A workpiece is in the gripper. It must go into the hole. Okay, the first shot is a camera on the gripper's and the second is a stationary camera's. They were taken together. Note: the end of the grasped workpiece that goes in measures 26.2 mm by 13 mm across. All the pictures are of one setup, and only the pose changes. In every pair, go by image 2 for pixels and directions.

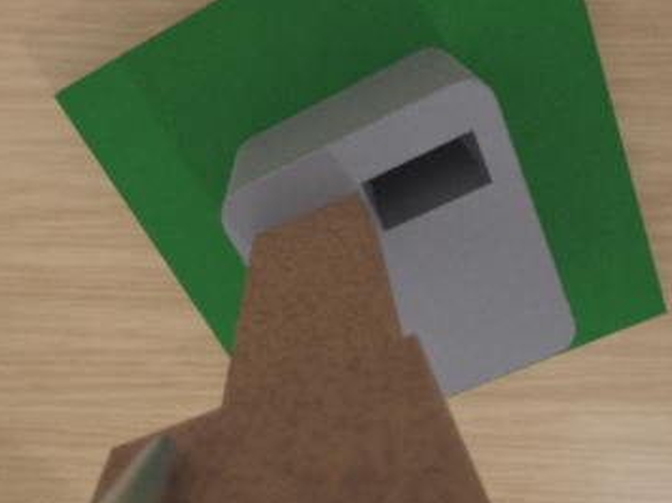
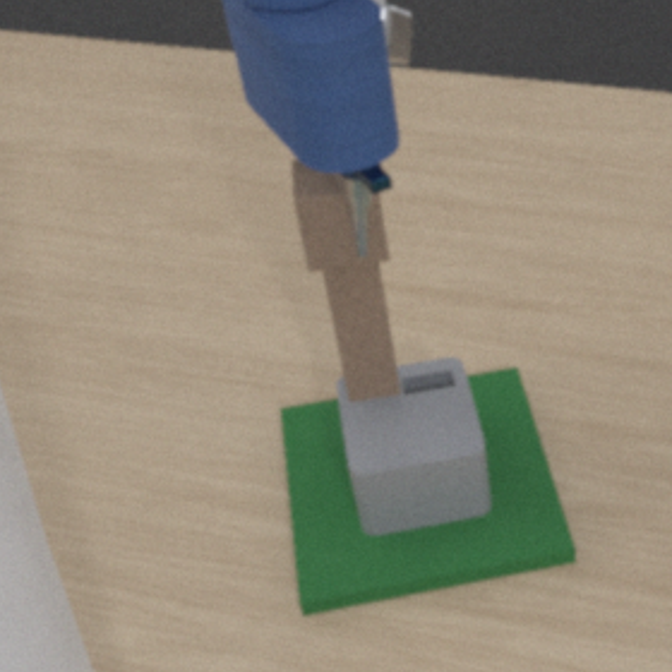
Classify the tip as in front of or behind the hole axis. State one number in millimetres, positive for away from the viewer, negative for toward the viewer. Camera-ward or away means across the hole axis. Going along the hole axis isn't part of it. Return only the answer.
-1.1

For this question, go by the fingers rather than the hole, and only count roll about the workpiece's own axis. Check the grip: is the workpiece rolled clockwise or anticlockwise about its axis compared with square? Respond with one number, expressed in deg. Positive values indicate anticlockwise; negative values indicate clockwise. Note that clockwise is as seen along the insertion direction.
-21.1

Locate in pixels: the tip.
[374, 390]

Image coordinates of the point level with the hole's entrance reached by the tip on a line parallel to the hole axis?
[374, 392]

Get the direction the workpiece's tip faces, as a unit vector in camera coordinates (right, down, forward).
[0.05, 0.74, 0.67]

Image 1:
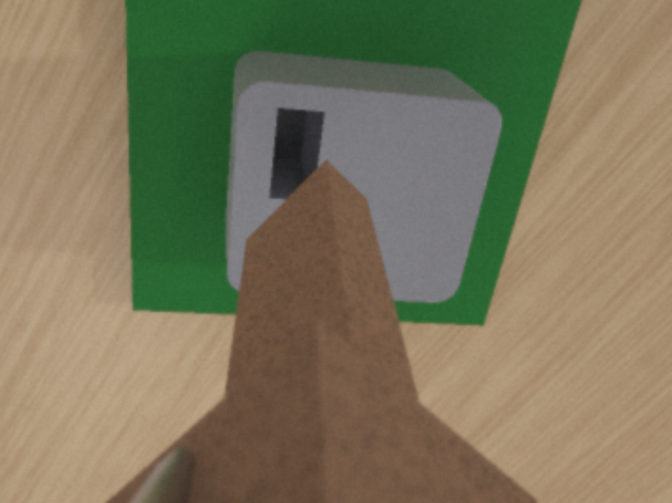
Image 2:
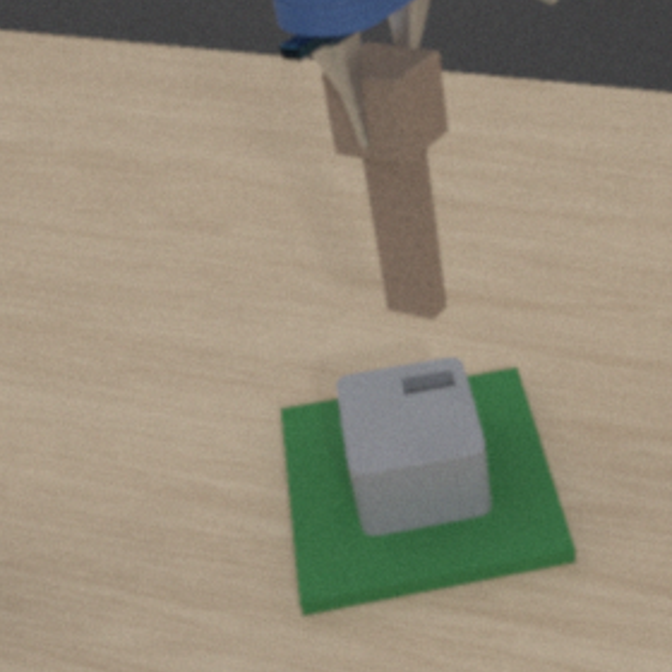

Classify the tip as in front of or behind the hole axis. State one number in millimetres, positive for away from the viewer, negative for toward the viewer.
2.1

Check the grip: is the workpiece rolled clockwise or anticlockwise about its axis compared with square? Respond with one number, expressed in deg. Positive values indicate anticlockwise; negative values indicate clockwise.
0.0

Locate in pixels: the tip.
[417, 308]

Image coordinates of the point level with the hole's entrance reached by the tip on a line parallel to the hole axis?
[427, 379]

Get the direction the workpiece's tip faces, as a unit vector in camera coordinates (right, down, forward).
[0.06, 0.78, 0.63]
